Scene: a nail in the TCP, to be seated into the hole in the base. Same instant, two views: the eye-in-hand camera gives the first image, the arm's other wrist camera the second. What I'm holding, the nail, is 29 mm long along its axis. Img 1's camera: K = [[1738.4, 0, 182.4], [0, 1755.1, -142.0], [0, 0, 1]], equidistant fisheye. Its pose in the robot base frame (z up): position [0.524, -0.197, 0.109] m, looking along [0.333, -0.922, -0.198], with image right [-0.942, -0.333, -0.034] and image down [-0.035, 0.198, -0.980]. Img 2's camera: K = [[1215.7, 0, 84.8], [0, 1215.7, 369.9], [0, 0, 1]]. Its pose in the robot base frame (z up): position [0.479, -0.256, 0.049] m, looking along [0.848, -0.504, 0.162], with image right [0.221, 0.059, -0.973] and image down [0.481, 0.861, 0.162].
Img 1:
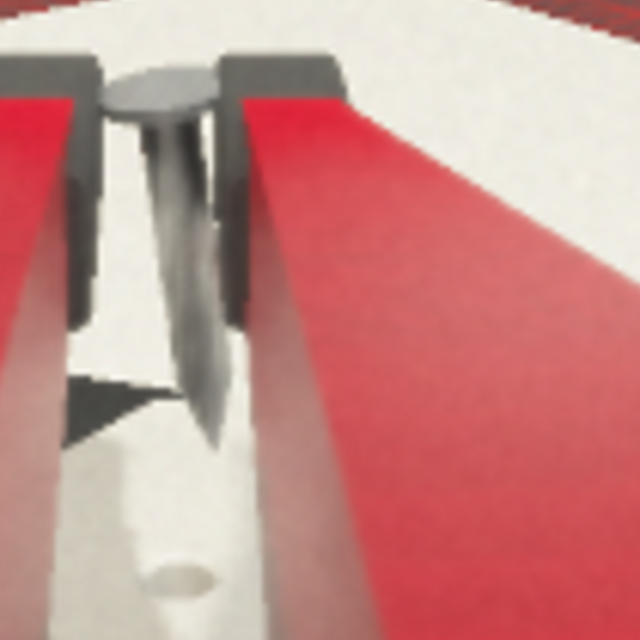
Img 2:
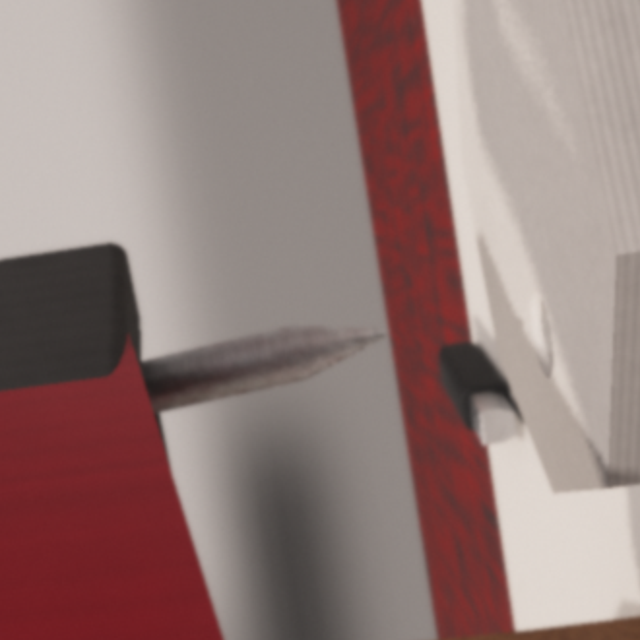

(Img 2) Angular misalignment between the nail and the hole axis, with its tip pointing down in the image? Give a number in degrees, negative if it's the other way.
-4
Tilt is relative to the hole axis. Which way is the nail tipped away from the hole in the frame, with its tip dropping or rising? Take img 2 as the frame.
rising
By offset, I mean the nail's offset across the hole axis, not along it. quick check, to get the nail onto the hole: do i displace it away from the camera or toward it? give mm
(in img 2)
away from the camera, 2.4 mm
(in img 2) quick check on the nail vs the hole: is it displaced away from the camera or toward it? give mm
toward the camera, 2.4 mm
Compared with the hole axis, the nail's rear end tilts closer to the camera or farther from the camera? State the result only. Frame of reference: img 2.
Farther
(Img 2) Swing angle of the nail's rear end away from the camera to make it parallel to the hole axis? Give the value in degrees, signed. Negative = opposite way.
-4
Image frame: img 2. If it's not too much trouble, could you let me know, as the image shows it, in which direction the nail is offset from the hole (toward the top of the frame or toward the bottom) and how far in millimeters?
Toward the top of the frame, 2.0 mm
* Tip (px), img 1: [214, 450]
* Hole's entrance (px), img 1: [179, 575]
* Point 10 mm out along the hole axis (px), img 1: [174, 468]
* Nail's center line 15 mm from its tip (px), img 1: [189, 271]
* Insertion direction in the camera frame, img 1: [0.03, 0.98, 0.20]
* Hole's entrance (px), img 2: [541, 333]
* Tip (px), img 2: [385, 332]
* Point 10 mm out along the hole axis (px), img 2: [410, 354]
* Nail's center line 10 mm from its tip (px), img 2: [258, 361]
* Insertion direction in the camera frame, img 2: [0.97, -0.16, -0.16]
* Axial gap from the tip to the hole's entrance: 11.8 mm
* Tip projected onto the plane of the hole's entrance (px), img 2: [543, 306]
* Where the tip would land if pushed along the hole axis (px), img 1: [218, 577]
